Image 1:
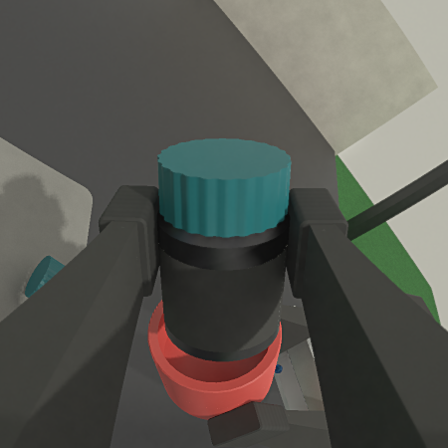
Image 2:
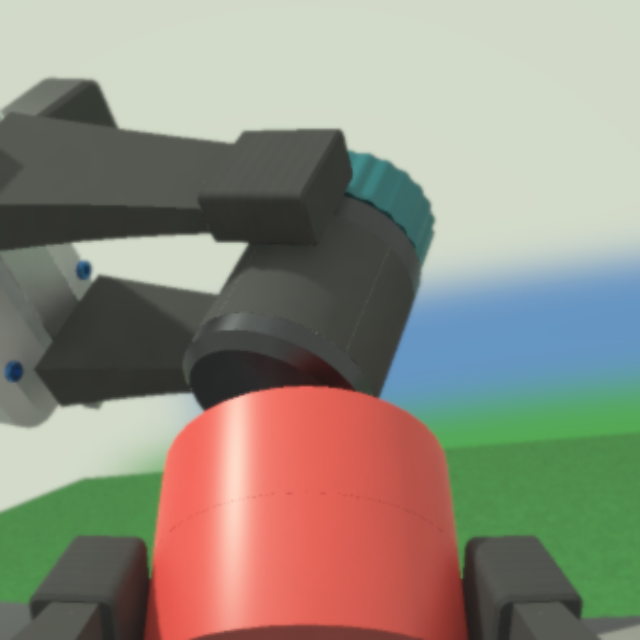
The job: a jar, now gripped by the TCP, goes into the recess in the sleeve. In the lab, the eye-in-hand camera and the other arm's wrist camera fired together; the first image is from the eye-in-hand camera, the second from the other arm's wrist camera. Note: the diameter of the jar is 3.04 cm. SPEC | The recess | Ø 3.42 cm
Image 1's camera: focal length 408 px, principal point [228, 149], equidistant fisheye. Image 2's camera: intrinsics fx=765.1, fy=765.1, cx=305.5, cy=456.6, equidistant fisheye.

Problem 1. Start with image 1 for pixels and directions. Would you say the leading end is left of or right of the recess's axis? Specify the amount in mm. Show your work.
Leading end at [222, 326], recess at [214, 330]
Gap along the axis ≈ 12.3 mm
Pushed straight in, it lands at [222, 345]
Its miss has a component of 7.5 px right
Scale that way ≈ 3.4 px/mm
Offset = 7.5 / 3.4 = 2.2 mm
So: 2.2 mm right

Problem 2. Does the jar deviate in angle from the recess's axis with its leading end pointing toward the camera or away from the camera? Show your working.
If it were straight, the jar would be seen about 28° from end-on
It's seen about 48° from end-on
Its back end leans 48 - 28 = 20° away from the camera, so its leading end points toward the camera
So: toward

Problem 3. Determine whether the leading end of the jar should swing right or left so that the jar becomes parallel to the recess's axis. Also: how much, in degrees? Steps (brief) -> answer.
Leading end at [222, 326]
30 mm back along its center line: [223, 229]
If it were straight, that would be at [219, 260]
The difference has a component of 5.7 px right
At about 4.53 px/mm, that's 5.7 / 4.53 = 1.3 mm
Its back end leans asin(1.3 / 30) = 2° that way, so its leading end points left
So: 2 degrees right

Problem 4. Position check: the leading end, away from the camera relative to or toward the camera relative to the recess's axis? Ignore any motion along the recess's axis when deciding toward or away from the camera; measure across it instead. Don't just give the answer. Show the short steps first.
Image 1: leading end at [222, 326], recess at [214, 330]
Image 2: leading end at [268, 408], recess at [306, 479]
Let g be the gap along the axis, d the offset away from image 1's camera, and s the offset to the right in image 1
s ≈ 2.2 mm
In image 1 it looks 0.9 mm out along the axis: 0.46 g + 0.89 d - 0.02 s = 0.9
In image 2 it looks 10.8 mm out along the axis: 0.82 g + 0.1 d + 0.57 s = 10.8
Solving: g = 12.3 mm, d = -5.3 mm
So: toward
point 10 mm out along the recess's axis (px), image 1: [213, 314]
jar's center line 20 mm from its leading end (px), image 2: [312, 315]
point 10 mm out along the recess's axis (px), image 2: [306, 425]
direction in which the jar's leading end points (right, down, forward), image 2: [-0.34, 0.81, -0.48]
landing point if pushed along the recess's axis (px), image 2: [265, 474]
